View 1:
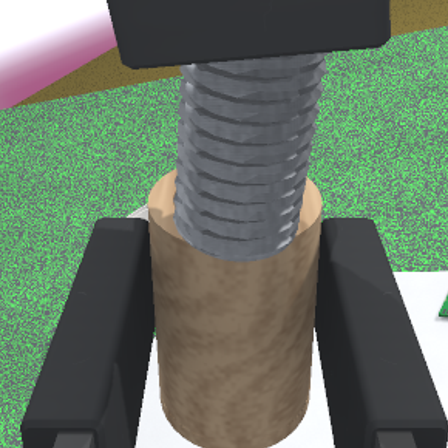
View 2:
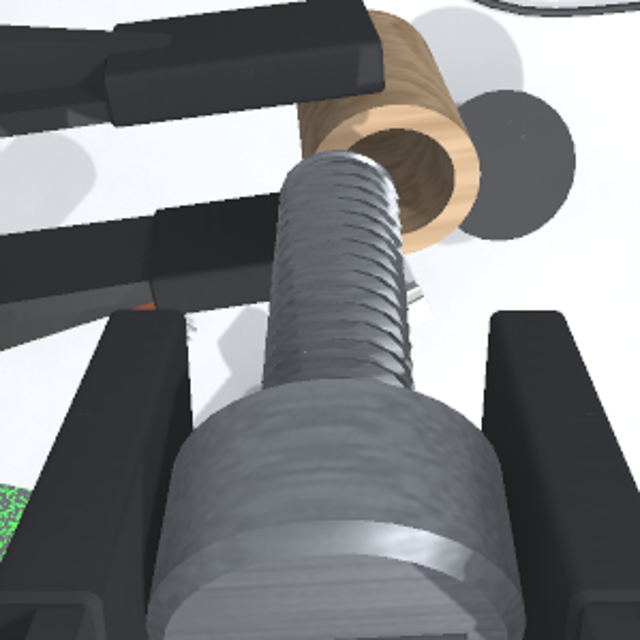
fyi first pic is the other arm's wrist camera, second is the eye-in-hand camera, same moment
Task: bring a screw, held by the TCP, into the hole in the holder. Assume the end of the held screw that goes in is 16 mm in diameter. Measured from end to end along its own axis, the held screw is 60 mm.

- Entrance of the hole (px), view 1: [234, 197]
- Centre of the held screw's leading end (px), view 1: [236, 221]
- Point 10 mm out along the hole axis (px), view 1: [234, 131]
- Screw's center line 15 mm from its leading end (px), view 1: [247, 118]
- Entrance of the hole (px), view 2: [393, 184]
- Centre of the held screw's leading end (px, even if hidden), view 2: [338, 195]
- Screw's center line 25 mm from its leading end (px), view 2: [338, 331]
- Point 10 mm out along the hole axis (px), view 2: [404, 224]
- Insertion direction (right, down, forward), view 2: [-0.10, -0.49, 0.87]
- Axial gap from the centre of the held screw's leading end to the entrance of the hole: 1.1 mm
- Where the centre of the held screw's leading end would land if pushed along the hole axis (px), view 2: [338, 191]
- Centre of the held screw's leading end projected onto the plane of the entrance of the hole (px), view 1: [236, 228]

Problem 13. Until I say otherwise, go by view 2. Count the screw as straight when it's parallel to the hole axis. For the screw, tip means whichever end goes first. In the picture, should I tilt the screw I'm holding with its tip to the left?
Yes

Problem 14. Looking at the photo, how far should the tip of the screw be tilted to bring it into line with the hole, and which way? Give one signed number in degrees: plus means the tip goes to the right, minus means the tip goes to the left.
-6°

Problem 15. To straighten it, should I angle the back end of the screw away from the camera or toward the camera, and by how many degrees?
Toward the camera, 4 degrees

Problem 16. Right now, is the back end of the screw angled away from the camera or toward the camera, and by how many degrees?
Away from the camera, 4 degrees

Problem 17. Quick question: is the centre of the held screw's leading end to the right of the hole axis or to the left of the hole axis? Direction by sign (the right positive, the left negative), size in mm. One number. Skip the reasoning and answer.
-7.5

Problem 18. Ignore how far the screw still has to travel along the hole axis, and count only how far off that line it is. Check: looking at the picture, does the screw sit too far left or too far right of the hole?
Too far left
